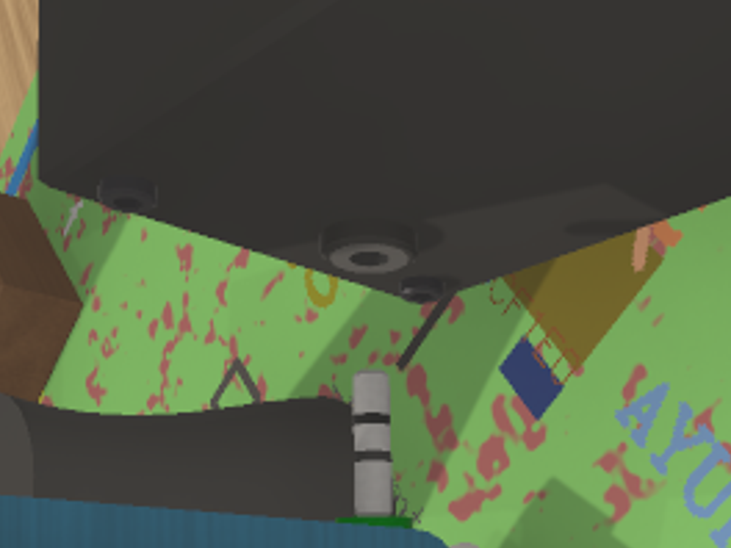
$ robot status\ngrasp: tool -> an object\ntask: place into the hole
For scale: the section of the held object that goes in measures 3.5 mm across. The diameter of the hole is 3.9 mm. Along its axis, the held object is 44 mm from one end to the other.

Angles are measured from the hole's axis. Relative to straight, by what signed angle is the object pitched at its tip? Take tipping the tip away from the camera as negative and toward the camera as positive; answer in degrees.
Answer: +5°
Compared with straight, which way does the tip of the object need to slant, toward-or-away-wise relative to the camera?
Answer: Away from the camera
